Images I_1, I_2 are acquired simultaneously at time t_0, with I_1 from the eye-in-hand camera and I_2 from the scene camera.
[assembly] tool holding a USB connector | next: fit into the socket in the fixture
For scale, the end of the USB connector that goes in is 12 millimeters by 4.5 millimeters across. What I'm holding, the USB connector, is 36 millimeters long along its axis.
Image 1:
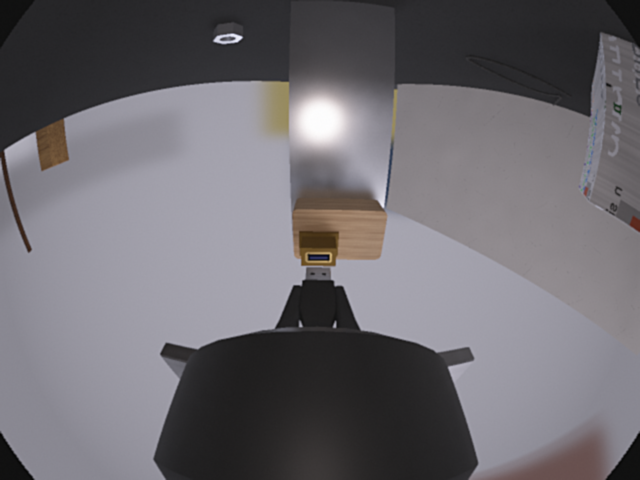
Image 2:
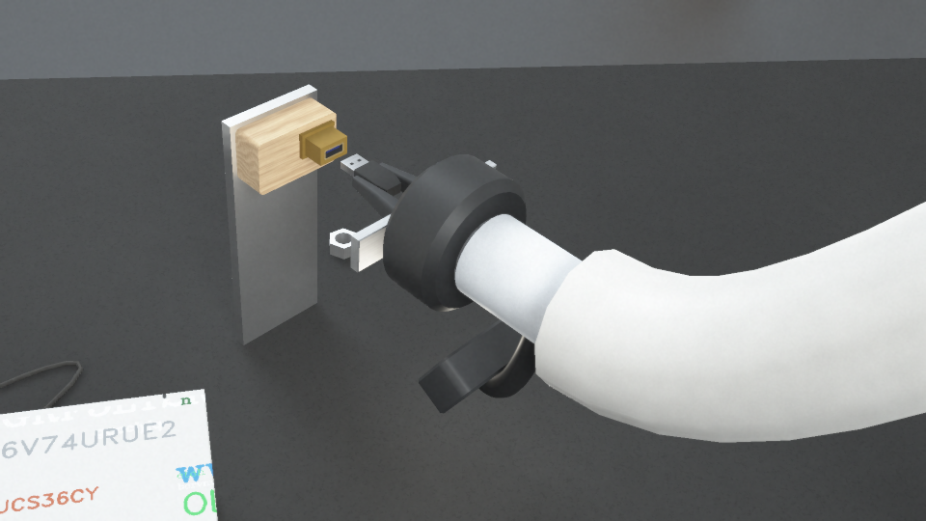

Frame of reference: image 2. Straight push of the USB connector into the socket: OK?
Yes. It's lined up and straight, so slide it straight in.
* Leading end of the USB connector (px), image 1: [318, 270]
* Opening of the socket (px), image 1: [318, 257]
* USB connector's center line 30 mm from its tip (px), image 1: [317, 315]
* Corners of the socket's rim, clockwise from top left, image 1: [307, 253], [330, 253], [329, 261], [307, 260]
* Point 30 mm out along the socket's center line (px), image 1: [318, 295]
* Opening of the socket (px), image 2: [334, 151]
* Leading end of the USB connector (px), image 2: [348, 160]
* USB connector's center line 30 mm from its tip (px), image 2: [386, 186]
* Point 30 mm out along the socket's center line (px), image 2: [371, 176]
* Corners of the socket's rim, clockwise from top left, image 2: [325, 151], [342, 143], [342, 150], [325, 158]
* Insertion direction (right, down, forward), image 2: [-0.72, -0.50, 0.48]
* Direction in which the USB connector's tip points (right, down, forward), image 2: [-0.72, -0.50, 0.48]
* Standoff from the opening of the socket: 11.7 mm
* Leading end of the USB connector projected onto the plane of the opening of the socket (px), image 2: [334, 151]
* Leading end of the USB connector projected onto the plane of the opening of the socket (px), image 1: [318, 257]
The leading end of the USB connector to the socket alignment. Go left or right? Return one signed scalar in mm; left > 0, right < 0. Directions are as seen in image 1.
0.0
